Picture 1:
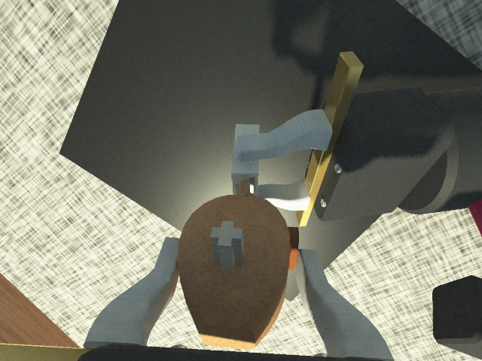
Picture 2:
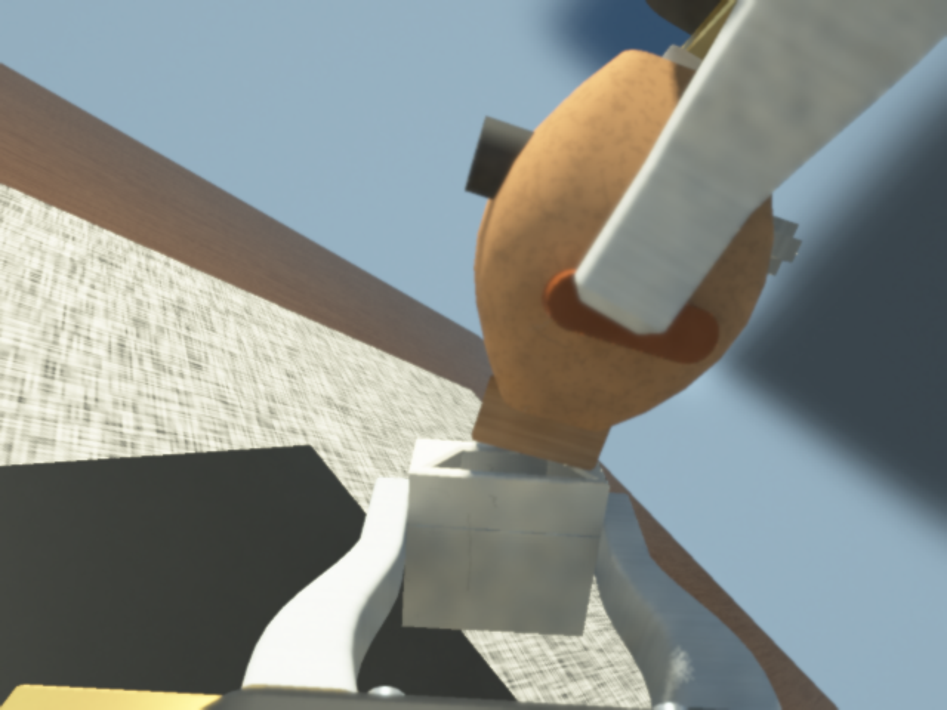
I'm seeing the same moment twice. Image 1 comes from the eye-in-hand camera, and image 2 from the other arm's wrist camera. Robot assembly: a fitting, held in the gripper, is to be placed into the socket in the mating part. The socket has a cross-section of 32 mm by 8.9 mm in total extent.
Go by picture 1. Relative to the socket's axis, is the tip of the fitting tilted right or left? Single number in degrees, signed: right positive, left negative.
3

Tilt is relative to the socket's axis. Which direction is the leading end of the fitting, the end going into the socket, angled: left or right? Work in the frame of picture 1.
right

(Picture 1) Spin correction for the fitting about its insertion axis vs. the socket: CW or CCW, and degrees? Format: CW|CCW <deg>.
CW 2

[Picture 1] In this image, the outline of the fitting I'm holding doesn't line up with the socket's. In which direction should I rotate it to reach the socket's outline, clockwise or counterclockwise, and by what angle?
Clockwise, 2°.

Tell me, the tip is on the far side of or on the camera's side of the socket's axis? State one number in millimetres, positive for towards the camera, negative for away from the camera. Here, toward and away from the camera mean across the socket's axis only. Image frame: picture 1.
4.3

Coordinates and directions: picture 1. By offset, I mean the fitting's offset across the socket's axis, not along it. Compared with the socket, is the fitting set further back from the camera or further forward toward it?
Further forward

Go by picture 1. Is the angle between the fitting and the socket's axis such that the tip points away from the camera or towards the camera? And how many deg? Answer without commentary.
Away, 12°

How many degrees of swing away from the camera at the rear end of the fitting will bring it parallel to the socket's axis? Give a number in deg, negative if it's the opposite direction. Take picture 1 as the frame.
12
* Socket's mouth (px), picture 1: [245, 194]
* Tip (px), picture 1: [245, 194]
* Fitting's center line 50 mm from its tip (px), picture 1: [234, 281]
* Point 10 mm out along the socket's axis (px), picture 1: [244, 210]
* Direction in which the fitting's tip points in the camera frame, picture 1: [0.10, -0.65, 0.76]
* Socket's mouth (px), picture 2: [507, 459]
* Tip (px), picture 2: [530, 449]
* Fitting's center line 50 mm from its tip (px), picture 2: [619, 203]
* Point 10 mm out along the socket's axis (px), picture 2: [512, 415]
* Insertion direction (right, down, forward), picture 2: [-0.08, 0.95, 0.30]
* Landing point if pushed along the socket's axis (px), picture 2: [528, 461]
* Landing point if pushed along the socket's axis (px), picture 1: [245, 190]
